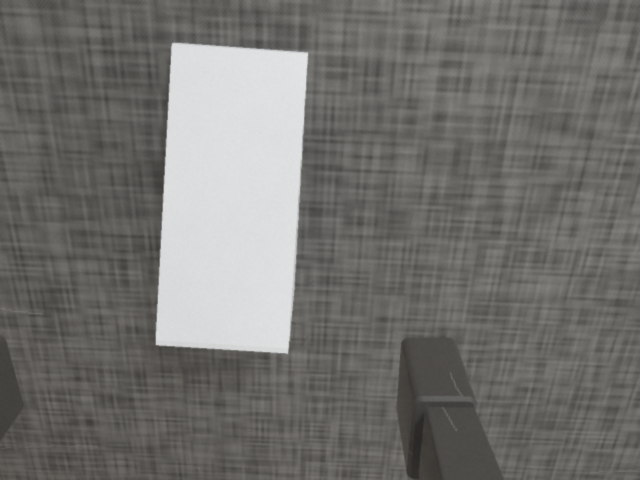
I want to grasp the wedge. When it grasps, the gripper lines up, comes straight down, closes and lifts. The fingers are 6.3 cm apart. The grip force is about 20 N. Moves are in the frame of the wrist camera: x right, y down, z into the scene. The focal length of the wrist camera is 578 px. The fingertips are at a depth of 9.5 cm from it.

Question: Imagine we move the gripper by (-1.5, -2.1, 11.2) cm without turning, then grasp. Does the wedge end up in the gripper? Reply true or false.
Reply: true

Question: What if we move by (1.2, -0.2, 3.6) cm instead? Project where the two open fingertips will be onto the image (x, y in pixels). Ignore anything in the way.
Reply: (153, 329) and (430, 331)

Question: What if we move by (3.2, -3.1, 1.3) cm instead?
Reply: (226, 193) and (562, 195)
